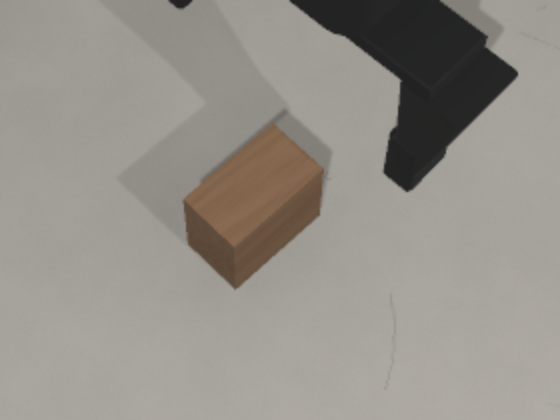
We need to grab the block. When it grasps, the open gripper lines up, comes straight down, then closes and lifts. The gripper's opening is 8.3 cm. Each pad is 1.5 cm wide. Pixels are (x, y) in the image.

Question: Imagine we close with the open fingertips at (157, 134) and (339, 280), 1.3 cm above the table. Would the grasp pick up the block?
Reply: Yes.
